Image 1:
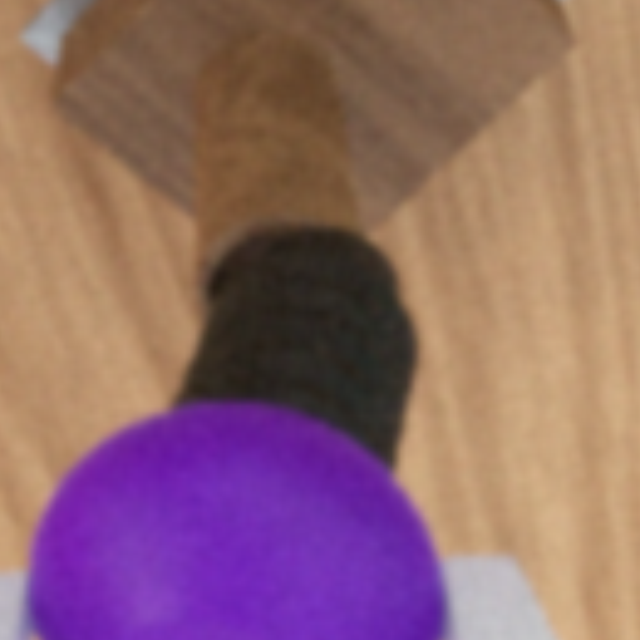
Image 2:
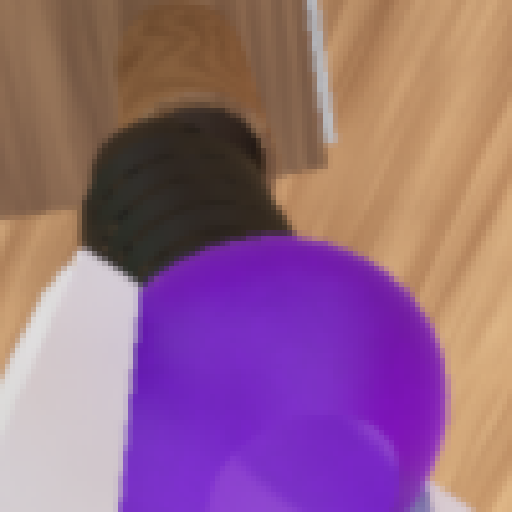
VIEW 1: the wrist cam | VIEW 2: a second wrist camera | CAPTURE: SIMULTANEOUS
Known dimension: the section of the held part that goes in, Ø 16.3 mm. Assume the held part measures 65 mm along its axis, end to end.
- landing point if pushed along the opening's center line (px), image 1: [327, 269]
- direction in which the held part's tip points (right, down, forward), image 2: [-0.32, -0.49, 0.81]
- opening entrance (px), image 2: [200, 169]

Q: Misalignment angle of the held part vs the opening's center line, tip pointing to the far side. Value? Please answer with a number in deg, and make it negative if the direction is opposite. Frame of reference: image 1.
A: 1

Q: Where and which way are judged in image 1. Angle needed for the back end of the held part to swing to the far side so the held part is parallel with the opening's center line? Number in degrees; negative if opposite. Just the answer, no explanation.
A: 1
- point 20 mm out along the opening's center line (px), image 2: [211, 225]
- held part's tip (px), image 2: [154, 175]
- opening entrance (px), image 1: [282, 294]
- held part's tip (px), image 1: [329, 287]
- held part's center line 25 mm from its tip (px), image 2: [201, 275]
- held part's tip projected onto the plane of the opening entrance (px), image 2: [153, 165]

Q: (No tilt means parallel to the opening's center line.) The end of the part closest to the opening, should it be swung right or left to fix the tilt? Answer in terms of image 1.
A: It should be swung left.

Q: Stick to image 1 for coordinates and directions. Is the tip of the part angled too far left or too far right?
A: Too far right

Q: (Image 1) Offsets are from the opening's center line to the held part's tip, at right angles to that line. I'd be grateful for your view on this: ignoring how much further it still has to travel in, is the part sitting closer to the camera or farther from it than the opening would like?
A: closer
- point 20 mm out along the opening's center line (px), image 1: [290, 395]
